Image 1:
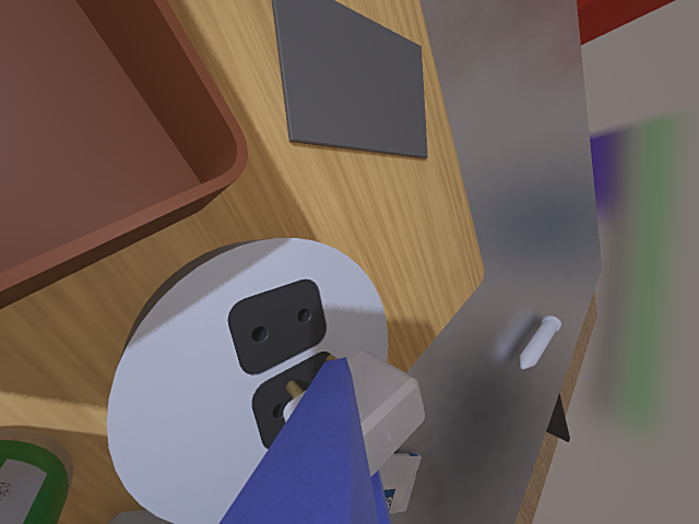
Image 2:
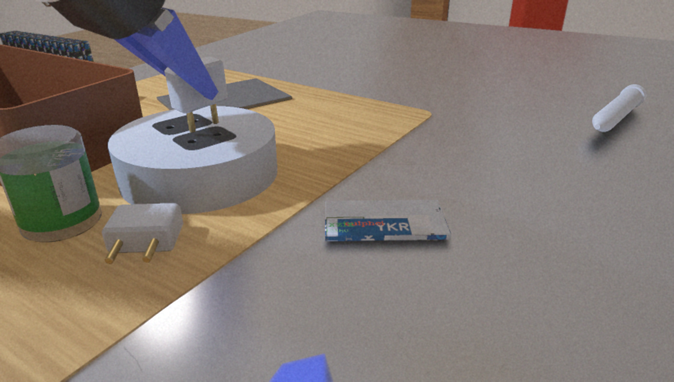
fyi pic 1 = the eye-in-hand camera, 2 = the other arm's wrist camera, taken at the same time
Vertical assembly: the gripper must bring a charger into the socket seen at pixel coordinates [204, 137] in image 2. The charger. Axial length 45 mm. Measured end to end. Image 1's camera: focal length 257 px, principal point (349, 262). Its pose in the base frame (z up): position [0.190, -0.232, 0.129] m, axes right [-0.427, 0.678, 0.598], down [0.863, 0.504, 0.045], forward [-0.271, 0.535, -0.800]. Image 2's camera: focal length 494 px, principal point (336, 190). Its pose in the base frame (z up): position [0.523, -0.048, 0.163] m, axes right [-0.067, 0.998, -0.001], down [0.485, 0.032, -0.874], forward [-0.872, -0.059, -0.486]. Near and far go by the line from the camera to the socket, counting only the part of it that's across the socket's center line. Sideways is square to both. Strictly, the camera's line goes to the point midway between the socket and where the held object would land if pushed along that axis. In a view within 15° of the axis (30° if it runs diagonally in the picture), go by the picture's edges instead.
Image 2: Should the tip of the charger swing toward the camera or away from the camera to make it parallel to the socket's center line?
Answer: toward
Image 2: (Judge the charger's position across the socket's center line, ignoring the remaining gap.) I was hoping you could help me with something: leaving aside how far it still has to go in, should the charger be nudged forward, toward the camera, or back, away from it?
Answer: forward
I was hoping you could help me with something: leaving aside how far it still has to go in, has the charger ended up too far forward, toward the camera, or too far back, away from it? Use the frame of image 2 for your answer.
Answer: back
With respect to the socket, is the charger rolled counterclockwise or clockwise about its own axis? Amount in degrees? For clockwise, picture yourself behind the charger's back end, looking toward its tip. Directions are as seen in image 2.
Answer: counterclockwise, 6 degrees
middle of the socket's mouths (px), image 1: (301, 397)
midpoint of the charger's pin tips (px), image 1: (311, 371)
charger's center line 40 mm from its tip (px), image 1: (372, 429)
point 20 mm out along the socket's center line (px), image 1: (326, 423)
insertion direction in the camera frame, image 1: [-0.60, -0.04, 0.80]
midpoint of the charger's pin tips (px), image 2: (204, 127)
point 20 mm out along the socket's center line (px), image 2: (200, 109)
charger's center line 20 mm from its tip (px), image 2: (200, 100)
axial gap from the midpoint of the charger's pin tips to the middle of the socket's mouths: 3 mm
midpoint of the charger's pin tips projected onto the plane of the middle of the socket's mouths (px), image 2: (205, 131)
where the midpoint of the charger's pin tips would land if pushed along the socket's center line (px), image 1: (308, 369)
